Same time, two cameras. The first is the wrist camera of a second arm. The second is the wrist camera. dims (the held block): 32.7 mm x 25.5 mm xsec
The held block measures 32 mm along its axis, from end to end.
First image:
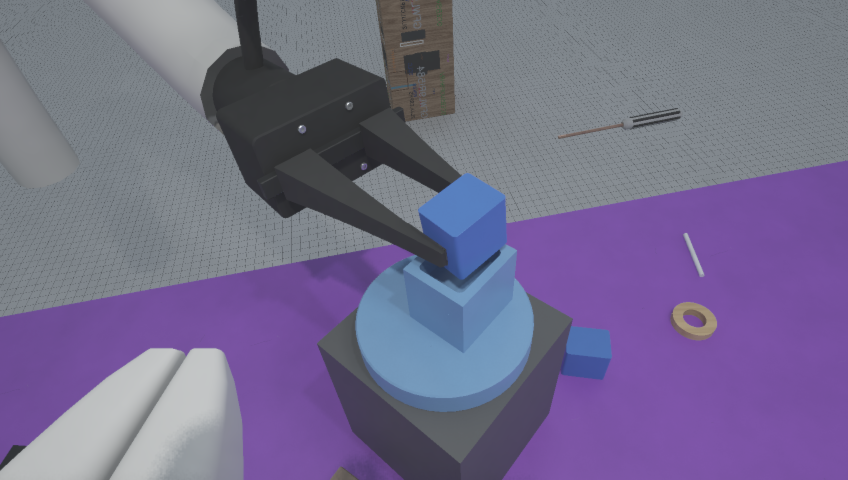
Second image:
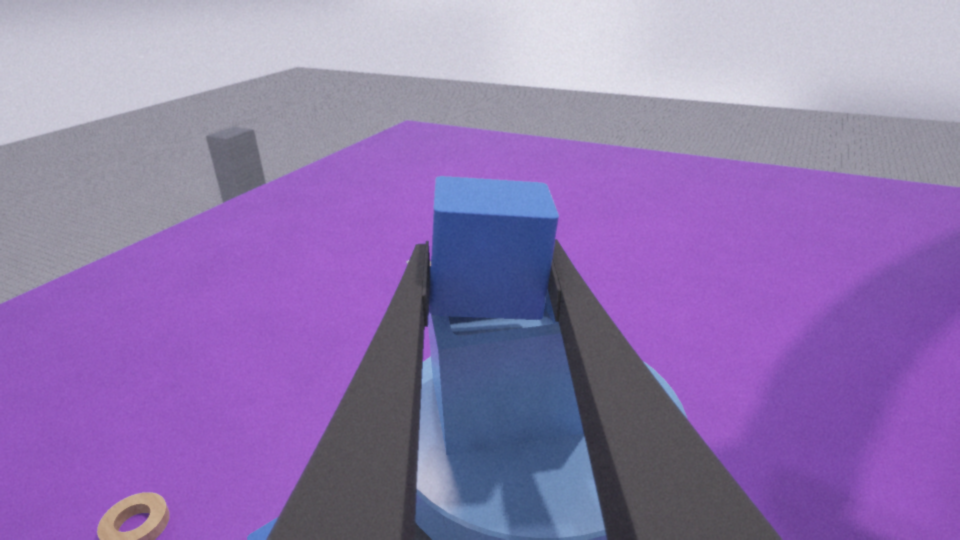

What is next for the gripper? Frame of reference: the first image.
Tilt the held block's tail end 5 deg right and 4 deg away from the camera, pivoting on its bottom. Twist it 8 deg counterclockwise, as seen from its tail end. Shift the held block 3.5 mm left and 4.6 mm toward the camera. Then guide it straight in.
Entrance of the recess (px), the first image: (460, 259)
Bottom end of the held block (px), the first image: (467, 247)
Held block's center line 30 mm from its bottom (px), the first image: (461, 206)
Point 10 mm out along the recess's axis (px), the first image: (460, 245)
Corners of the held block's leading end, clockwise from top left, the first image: (426, 253), (472, 216), (508, 241), (461, 281)
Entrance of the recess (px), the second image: (503, 303)
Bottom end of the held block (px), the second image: (484, 294)
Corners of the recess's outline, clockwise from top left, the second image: (441, 287), (545, 275), (572, 321), (453, 337)
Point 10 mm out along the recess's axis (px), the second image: (502, 275)
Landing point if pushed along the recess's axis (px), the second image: (484, 306)
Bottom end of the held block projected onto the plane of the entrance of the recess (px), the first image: (467, 252)
